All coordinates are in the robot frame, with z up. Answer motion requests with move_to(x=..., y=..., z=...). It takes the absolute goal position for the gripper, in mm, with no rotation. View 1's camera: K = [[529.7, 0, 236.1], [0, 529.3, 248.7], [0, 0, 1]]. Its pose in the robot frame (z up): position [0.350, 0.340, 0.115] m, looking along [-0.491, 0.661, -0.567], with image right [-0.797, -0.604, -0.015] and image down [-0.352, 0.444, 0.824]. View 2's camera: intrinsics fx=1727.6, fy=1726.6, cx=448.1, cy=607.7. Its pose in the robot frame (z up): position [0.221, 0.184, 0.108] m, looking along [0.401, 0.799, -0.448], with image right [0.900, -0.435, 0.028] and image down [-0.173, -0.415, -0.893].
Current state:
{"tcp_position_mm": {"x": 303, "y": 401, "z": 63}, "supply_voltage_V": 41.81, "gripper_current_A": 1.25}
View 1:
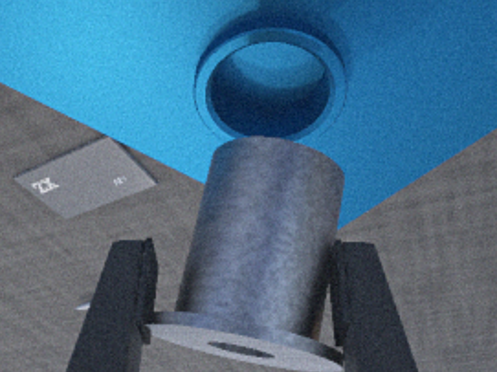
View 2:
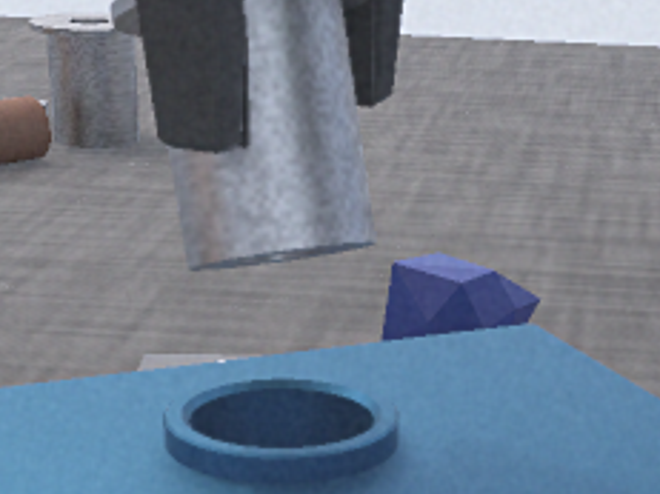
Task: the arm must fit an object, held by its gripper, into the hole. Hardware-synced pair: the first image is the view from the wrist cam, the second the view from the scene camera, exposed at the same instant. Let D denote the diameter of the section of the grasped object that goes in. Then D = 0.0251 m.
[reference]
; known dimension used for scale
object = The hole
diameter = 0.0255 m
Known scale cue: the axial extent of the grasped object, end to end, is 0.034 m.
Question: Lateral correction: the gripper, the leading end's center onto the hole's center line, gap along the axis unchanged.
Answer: move_to(x=303, y=402, z=63)
